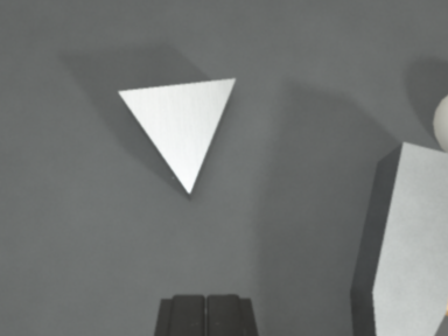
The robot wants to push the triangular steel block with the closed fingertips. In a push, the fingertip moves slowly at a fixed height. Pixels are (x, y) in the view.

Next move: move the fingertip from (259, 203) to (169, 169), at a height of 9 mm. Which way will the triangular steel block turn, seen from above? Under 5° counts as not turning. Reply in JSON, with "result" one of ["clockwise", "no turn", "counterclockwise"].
{"result": "clockwise"}
